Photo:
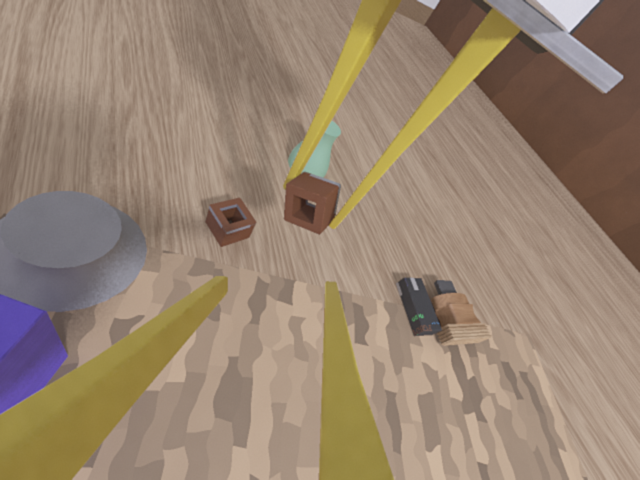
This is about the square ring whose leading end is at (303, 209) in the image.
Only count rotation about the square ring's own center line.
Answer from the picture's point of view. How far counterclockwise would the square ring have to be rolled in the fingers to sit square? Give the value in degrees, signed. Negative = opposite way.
-22
